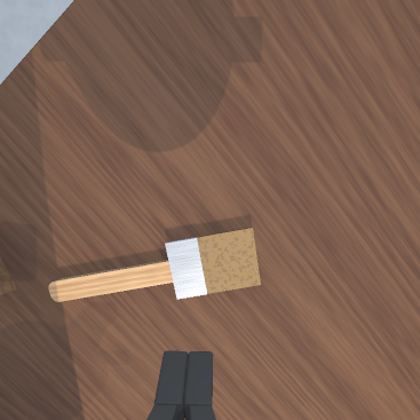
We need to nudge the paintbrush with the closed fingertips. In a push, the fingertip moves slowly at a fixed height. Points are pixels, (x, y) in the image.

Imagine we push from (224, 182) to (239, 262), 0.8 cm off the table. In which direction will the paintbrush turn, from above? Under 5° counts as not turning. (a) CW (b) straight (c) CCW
a

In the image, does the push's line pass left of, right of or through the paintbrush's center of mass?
Right of it

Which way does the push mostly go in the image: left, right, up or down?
down
